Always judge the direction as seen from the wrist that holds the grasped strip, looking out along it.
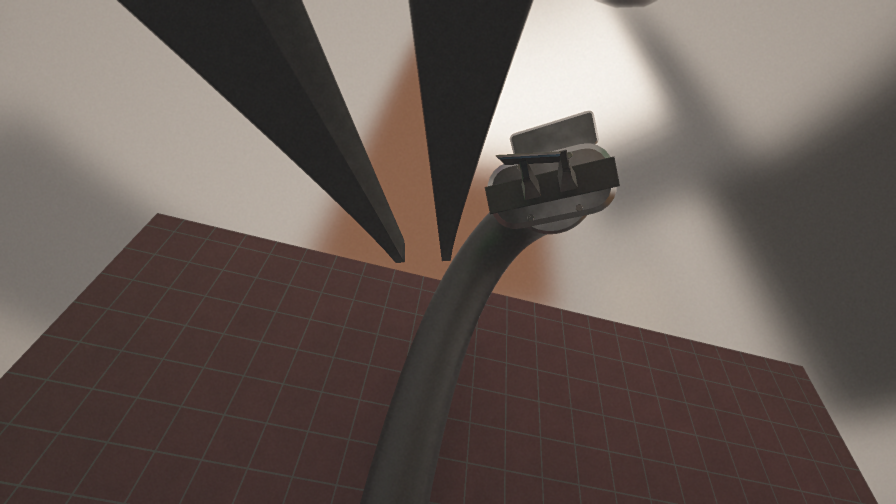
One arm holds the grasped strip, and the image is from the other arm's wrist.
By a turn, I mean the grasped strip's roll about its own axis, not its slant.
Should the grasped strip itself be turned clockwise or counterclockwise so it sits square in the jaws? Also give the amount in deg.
clockwise, 11.1 degrees
